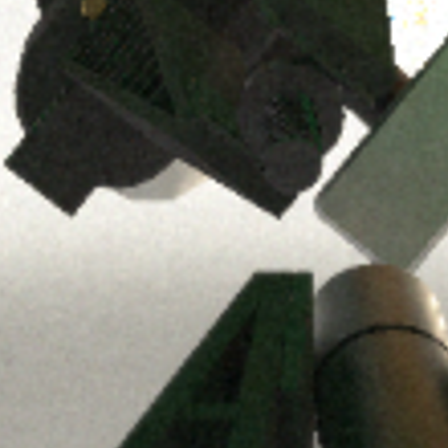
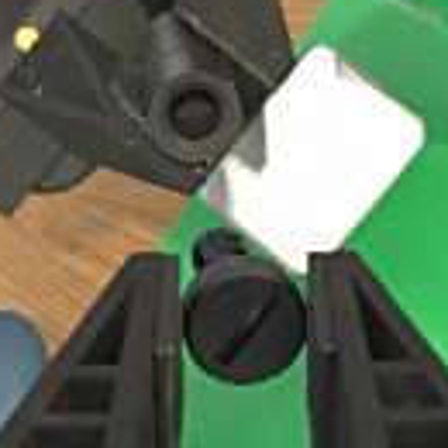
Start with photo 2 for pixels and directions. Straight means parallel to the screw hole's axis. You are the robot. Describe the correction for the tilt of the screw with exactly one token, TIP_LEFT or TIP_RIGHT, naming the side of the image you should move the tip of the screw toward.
TIP_RIGHT
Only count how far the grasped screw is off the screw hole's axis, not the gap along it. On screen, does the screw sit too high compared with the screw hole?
No
